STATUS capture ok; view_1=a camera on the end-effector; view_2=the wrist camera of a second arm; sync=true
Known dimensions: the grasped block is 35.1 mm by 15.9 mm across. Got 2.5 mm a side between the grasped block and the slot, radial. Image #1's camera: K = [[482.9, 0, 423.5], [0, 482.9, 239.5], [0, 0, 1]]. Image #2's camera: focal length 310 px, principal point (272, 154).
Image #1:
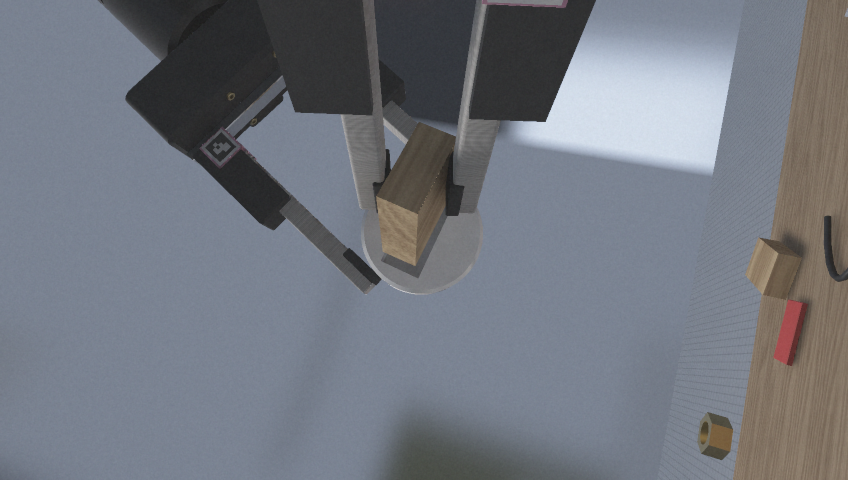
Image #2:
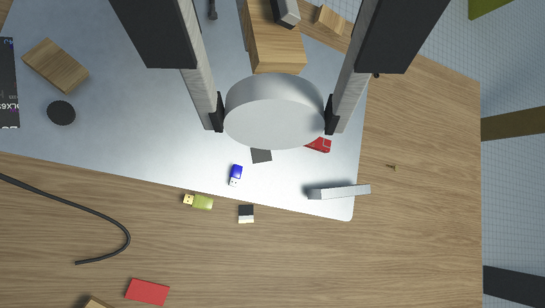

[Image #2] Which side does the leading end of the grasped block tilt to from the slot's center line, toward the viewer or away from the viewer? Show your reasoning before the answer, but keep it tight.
Leading end at (280, 68)
50 mm back along its center line: (266, 8)
If it were straight, that would be at (280, 16)
The difference has a component of 10.1 px toward the viewer
At about 1.13 px/mm, that's 10.1 / 1.13 = 8.9 mm
Its rear end leans asin(8.9 / 50) = 10° that way, so its leading end points away from the viewer
Answer: away
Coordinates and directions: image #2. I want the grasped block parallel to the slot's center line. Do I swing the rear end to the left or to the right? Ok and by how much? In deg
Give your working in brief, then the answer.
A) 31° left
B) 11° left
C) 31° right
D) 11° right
Leading end at (280, 68)
50 mm back along its center line: (266, 8)
If it were straight, that would be at (280, 16)
The difference has a component of 13.3 px to the left
At about 1.35 px/mm, that's 13.3 / 1.35 = 9.9 mm
Its rear end leans asin(9.9 / 50) = 11° that way, so its leading end points to the right
Answer: D
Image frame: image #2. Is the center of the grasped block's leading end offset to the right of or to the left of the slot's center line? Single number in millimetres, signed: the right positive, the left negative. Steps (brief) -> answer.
Leading end at (280, 68), slot at (279, 101)
Gap along the axis ≈ 26.9 mm
Pushed straight in, it lands at (280, 101)
Its miss has a component of 1.1 px to the right
Scale that way ≈ 1.54 px/mm
Offset = 1.1 / 1.54 = 0.7 mm
Answer: 0.7
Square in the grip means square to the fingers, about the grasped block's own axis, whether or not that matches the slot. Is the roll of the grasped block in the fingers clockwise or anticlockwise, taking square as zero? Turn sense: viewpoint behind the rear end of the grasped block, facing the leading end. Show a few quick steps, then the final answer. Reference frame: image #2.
Across its leading end, its midline runs from (255, 68) to (302, 69)
Square in the fingers, that would run from (261, 62) to (297, 74)
So it's rolled about 23° clockwise
Answer: clockwise
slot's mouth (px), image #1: (416, 234)
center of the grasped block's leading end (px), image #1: (415, 226)
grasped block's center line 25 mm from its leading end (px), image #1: (416, 200)
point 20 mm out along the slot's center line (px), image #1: (416, 227)
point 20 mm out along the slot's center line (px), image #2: (279, 76)
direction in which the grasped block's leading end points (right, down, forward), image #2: [0.19, 0.95, -0.25]
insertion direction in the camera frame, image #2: [-0.01, 0.91, -0.42]
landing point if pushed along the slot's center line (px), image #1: (415, 235)
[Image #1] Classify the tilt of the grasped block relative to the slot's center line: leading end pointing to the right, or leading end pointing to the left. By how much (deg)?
1° left
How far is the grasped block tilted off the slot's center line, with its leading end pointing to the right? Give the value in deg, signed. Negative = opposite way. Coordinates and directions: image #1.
-1
